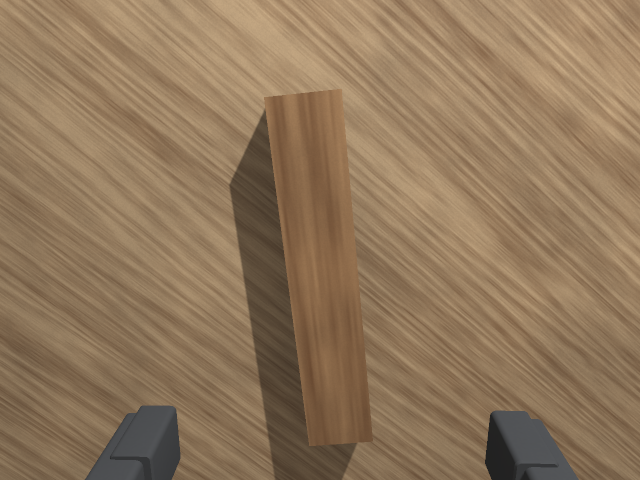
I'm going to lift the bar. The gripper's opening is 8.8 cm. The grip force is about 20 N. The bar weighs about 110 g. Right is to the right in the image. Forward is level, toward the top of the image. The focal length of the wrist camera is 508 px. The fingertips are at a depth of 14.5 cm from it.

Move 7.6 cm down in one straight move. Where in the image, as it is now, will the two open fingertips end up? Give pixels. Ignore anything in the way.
(230, 320) and (435, 322)

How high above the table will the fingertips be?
7.3 cm

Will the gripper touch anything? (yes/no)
no

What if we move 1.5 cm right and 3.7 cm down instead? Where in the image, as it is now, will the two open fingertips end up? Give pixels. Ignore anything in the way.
(251, 367) and (499, 370)

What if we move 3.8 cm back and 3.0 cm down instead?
(211, 470) and (453, 474)

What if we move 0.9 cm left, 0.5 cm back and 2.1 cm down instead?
(171, 405) and (438, 409)
